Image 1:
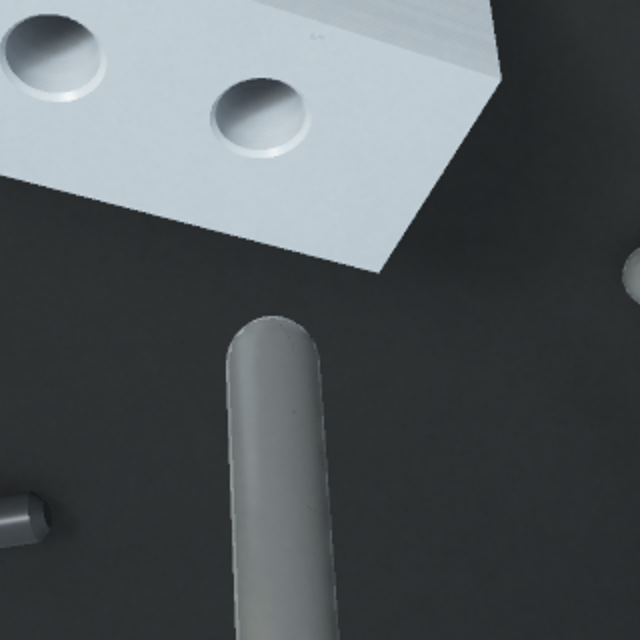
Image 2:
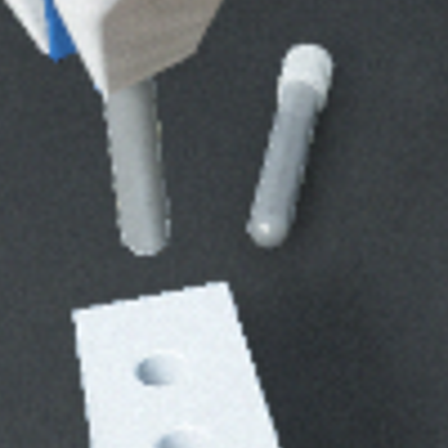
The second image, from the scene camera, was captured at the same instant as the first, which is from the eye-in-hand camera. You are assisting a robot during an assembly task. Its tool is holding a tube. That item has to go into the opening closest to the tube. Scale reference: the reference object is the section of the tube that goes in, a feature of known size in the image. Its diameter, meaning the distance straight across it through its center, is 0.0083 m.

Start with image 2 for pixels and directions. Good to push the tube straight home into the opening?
Yes. It's lined up and straight, so slide it straight in.
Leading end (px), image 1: (270, 328)
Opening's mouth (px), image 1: (260, 119)
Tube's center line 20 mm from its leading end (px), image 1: (280, 513)
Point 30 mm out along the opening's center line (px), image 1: (273, 362)
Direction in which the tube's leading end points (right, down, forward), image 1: [-0.05, -0.89, 0.46]
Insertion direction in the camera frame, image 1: [-0.05, -0.89, 0.46]
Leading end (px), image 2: (147, 250)
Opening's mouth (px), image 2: (160, 367)
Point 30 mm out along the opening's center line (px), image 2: (144, 231)
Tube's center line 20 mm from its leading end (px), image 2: (136, 155)
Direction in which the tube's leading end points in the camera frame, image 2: [0.03, 0.83, 0.56]
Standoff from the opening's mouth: 26.1 mm
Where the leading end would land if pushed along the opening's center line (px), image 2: (161, 367)
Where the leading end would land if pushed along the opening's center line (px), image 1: (259, 120)
